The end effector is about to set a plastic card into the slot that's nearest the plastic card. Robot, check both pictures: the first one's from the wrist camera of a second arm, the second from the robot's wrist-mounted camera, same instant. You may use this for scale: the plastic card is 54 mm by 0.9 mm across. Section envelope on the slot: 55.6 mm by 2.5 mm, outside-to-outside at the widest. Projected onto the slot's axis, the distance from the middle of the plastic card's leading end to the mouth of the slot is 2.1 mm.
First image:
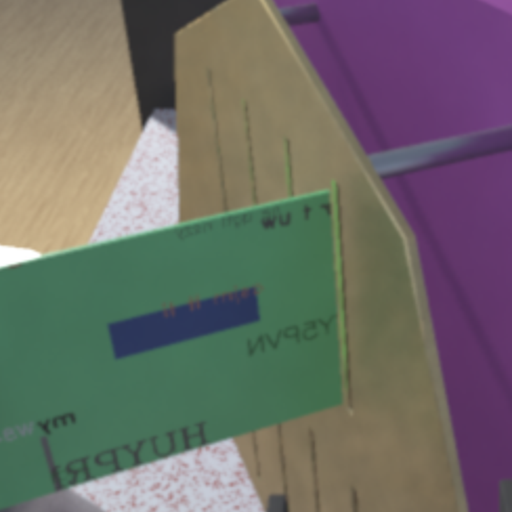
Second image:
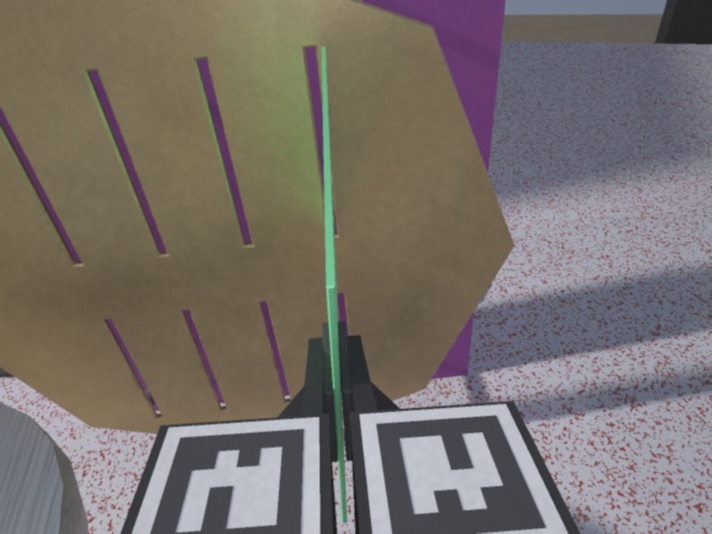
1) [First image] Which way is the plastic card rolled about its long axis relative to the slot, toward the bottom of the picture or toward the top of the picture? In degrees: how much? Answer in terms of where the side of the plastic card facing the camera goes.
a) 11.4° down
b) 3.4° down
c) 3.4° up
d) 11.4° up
b
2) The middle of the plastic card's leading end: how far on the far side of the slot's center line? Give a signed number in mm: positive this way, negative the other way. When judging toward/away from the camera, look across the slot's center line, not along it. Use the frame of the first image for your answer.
-2.3
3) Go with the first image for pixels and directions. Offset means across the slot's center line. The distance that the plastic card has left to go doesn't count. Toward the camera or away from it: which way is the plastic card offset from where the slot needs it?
Toward
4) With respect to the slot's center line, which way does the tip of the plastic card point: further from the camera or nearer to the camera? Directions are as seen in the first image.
nearer
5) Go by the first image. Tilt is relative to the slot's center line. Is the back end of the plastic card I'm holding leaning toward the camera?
No.
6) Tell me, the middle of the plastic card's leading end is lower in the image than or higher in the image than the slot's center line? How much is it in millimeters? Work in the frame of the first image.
higher, 0.4 mm
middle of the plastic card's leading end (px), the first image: [336, 304]
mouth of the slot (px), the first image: [342, 304]
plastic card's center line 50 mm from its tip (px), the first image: [99, 368]
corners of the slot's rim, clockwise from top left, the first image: [333, 182], [338, 187], [351, 412], [346, 406]
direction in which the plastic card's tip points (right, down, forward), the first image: [0.90, -0.27, 0.35]
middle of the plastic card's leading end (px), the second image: [328, 151]
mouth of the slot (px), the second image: [322, 154]
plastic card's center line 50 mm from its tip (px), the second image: [333, 267]
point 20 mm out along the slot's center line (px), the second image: [325, 189]
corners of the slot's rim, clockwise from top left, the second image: [304, 48], [315, 47], [337, 235], [329, 236]
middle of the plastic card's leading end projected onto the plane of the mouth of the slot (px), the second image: [328, 147]
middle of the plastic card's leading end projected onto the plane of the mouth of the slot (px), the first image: [345, 302]
